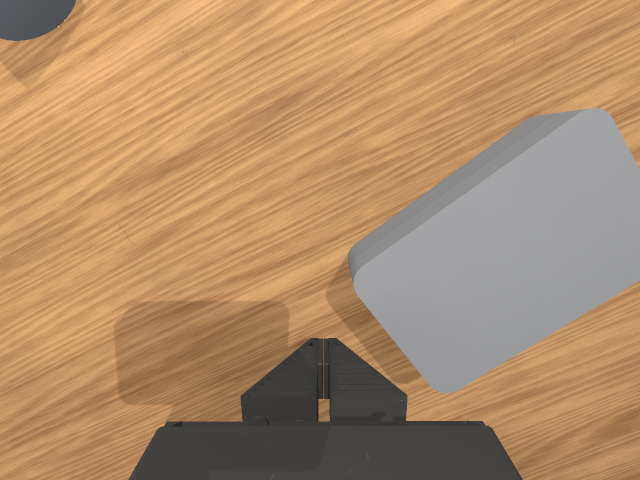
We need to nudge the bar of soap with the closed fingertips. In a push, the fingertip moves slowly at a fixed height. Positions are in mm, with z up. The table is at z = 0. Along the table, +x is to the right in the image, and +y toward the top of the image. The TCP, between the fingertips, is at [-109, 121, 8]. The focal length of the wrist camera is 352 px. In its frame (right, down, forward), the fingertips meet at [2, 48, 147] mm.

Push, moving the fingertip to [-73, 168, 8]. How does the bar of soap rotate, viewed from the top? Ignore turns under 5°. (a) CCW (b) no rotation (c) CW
c

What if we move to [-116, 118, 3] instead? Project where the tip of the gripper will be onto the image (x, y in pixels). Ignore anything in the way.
[306, 354]
